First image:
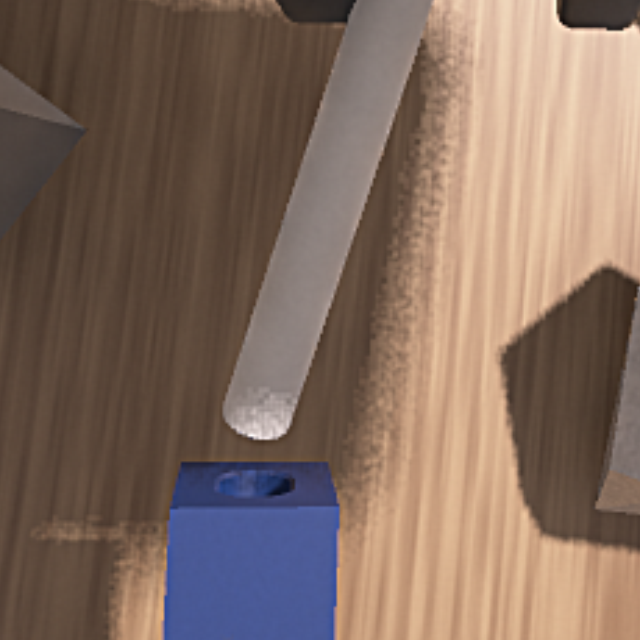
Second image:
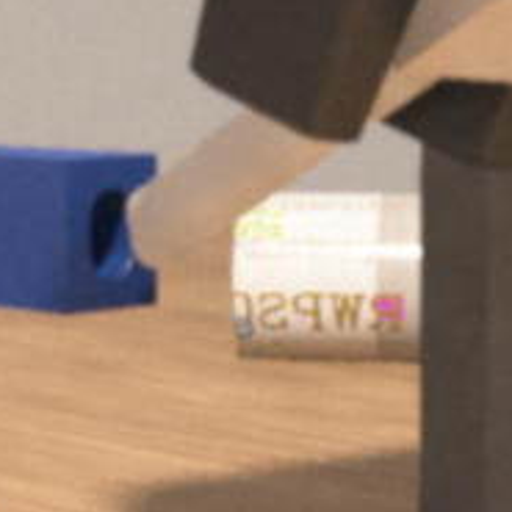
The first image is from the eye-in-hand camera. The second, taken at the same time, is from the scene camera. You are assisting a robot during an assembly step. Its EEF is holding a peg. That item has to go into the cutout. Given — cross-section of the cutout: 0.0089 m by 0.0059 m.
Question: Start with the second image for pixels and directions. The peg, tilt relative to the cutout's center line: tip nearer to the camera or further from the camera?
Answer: further

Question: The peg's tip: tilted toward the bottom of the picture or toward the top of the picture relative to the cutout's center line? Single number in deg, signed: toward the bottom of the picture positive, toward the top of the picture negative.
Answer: +22

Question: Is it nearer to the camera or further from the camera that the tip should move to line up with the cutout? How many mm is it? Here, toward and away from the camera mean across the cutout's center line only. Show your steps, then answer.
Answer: The second image: tip at (153,230), cutout at (112,233)
The first image: tip at (258,409), cutout at (255,483)
Let g be the gap along the axis, d the offset away from the second image's camera, and s the offset downward in the second image
s ≈ -0.7 mm
In the second image it looks 4.1 mm out along the axis: 0.7 g + 0.72 d = 4.1
In the first image it looks 0.0 mm across the axis (right is positive): -0.99 d + 0.11 s = 0.0
Solving: g = 5.9 mm, d = -0.1 mm
=> further, 0.1 mm

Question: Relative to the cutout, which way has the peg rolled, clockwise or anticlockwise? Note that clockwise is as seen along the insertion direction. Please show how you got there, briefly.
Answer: Across its tip, its midline runs from (148,190) to (158,270)
Matched to the cutout, that would run from (142,190) to (164,269)
So it's rolled about 9° clockwise
=> clockwise
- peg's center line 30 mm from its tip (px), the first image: (367,83)
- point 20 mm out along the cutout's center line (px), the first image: (266,236)
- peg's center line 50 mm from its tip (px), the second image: (425,27)
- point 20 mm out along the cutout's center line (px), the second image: (257,246)
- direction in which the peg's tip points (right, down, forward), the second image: [-0.30, 0.34, 0.89]
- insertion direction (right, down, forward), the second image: [-0.57, -0.06, 0.82]
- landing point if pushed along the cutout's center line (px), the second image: (112,226)
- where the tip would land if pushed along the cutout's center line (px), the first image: (255,485)

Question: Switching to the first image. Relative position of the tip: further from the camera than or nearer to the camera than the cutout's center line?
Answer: nearer

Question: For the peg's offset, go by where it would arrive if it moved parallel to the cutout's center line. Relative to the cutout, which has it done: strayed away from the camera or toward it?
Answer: toward
